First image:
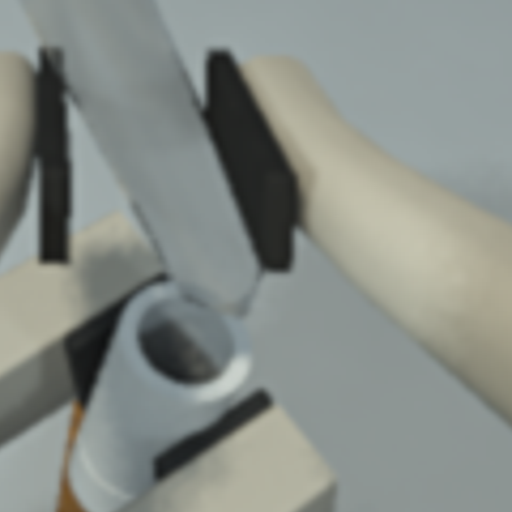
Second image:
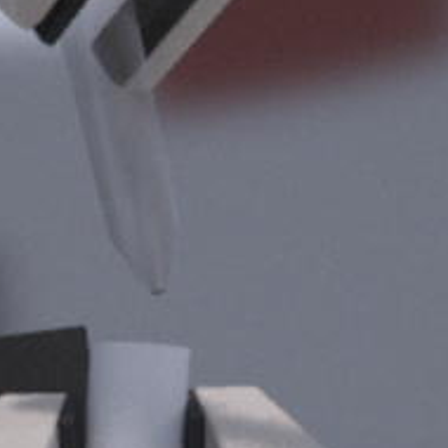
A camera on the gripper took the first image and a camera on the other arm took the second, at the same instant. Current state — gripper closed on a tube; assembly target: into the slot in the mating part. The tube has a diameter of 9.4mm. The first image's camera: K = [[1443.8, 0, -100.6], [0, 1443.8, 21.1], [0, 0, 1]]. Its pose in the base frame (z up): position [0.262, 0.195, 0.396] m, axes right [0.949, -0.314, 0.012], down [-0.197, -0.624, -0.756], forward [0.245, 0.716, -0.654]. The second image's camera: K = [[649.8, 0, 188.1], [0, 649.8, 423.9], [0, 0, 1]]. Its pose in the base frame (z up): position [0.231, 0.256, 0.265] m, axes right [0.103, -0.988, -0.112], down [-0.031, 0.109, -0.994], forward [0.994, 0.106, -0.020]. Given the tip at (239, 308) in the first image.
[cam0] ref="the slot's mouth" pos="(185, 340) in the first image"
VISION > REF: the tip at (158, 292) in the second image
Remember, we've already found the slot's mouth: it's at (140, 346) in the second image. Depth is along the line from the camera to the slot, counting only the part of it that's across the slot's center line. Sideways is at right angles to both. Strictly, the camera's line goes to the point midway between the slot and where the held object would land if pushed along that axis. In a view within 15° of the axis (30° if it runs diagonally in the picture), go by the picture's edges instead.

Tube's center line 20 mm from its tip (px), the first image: (182, 193)
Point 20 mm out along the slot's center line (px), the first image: (232, 237)
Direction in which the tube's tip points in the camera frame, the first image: [0.40, 0.64, 0.65]
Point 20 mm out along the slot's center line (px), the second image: (148, 199)
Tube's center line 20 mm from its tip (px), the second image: (123, 140)
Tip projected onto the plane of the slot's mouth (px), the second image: (155, 349)
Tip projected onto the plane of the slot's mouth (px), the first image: (220, 346)
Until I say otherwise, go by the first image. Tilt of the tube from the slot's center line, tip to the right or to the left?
Right
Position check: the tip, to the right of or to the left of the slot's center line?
Right
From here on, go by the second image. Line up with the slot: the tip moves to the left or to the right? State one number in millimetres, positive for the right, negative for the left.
-2
